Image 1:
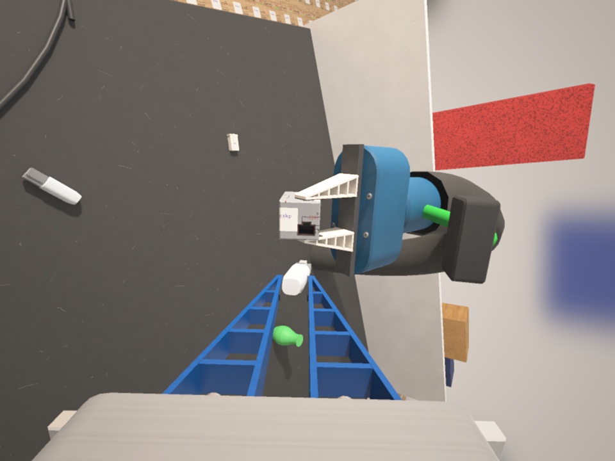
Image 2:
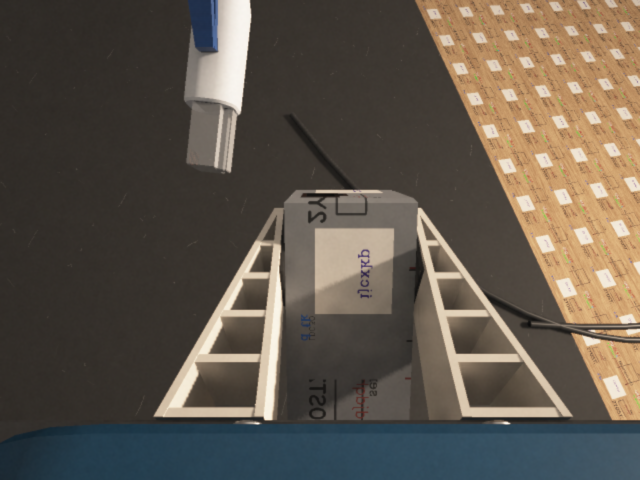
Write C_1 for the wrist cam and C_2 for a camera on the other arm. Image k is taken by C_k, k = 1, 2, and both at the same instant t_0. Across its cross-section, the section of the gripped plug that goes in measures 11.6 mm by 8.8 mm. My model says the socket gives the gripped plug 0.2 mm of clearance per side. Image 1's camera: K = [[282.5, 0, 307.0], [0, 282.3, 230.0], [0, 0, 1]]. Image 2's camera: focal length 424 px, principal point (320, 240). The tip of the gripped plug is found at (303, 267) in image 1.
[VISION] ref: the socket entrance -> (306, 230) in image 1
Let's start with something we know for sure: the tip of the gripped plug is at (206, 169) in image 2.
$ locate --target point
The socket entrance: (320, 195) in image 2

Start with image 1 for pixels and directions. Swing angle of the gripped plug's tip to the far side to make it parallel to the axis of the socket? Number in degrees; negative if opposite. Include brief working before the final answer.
Tip at (303, 267)
30 mm back along its center line: (296, 278)
If it were straight, that would be at (302, 284)
The difference has a component of 4.6 px to the near side
At about 1.38 px/mm, that's 4.6 / 1.38 = 3.3 mm
Its rear end leans asin(3.3 / 30) = 6° that way, so its tip points to the far side
Answer: -6

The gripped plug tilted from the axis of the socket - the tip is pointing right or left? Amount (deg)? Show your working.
Tip at (303, 267)
30 mm back along its center line: (296, 278)
If it were straight, that would be at (302, 284)
The difference has a component of 7.0 px left
At about 1.49 px/mm, that's 7.0 / 1.49 = 4.7 mm
Its rear end leans asin(4.7 / 30) = 9° that way, so its tip points right
Answer: 9° right

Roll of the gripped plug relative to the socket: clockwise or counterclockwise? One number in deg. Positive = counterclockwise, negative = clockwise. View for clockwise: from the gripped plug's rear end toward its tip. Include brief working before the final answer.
Across its tip, its midline runs from (296, 266) to (310, 267)
Matched to the socket, that would run from (296, 266) to (310, 267)
So it's rolled about 0°
Answer: 0

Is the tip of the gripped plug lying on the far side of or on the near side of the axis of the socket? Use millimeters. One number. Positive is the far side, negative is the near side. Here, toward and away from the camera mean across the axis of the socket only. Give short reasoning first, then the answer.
Image 1: tip at (303, 267), socket at (306, 230)
Image 2: tip at (206, 169), socket at (320, 195)
Let g be the gap along the axis, d the offset away from image 1's camera, and s the offset to the right in image 1
s ≈ -1.4 mm
In image 1 it looks 28.9 mm out along the axis: 0.25 g + 0.97 d + 0.01 s = 28.9
In image 2 it looks 6.3 mm out along the axis: 1.0 g - 0.07 s = 6.3
Solving: g = 6.2 mm, d = 28.2 mm
Answer: +28.2
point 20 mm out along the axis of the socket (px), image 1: (306, 237)
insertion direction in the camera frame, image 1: [0.00, -0.25, 0.97]
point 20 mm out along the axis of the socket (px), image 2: (320, 111)
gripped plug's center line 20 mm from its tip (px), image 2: (215, 88)
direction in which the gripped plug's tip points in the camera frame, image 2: [-0.11, 0.99, 0.02]
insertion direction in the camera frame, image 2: [0.00, 0.98, 0.18]
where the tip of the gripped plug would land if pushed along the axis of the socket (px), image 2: (207, 194)
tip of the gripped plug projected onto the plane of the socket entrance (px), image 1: (303, 264)
